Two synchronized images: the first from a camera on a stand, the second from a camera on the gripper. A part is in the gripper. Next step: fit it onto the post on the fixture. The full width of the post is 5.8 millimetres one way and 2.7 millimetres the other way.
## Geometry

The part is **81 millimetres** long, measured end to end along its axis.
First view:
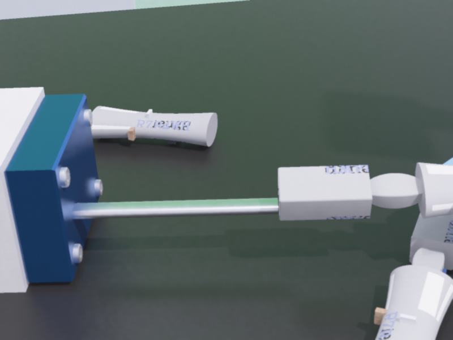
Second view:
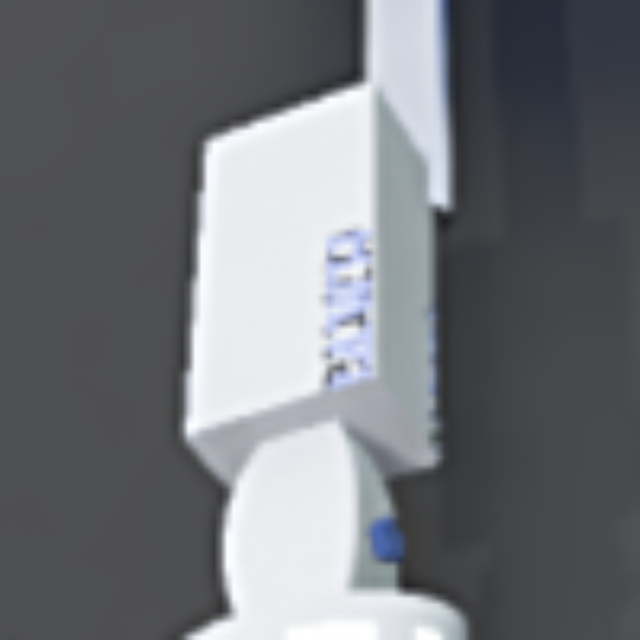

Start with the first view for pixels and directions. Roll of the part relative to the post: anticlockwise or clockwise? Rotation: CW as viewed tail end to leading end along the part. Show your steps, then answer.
Across its leading end, its midline runs from x=277, y=177 to x=279, y=211
Matched to the post, that would run from x=278, y=182 to x=279, y=205
So it's rolled about 19° anticlockwise
Final answer: anticlockwise

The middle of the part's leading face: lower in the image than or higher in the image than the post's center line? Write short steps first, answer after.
Leading end at x=278, y=194, post at x=278, y=205
Gap along the axis ≈ 0.2 mm
Pushed straight on, it lands at x=278, y=194
Its miss has a component of 11.8 px toward the top of the picture
Scale that way ≈ 3.73 px/mm
Offset = 11.8 / 3.73 = 3.2 mm
Final answer: higher

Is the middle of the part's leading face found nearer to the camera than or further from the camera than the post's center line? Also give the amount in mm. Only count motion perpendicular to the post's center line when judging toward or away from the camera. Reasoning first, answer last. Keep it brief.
The first view: leading end at x=278, y=194, post at x=278, y=205
The second view: leading end at x=318, y=153, post at x=408, y=220
Let g be the gap along the axis, d the offset away from the first view's camera, and s the offset downward in the first view
s ≈ -3.2 mm
In the first view it looks 0.3 mm out along the axis: 1.0 g - 0.01 d = 0.3
In the second view it looks -5.5 mm across the axis (right is positive): 0.89 d - 0.46 s = -5.5
Solving: g = 0.2 mm, d = -7.8 mm
Final answer: nearer, 7.8 mm

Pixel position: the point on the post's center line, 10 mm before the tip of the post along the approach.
x=314, y=204

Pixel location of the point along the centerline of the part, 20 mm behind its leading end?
x=354, y=191

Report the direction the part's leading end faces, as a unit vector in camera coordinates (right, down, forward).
[-1.00, 0.03, 0.05]

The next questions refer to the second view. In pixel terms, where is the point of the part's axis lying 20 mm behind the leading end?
x=313, y=398

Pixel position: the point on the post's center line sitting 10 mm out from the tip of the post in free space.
x=410, y=335

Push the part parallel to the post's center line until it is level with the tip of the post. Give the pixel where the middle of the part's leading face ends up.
x=318, y=152

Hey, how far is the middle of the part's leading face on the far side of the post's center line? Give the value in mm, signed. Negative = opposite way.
-6.3

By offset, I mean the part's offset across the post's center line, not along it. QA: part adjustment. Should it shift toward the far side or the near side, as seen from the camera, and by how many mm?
Far side, 6.3 mm
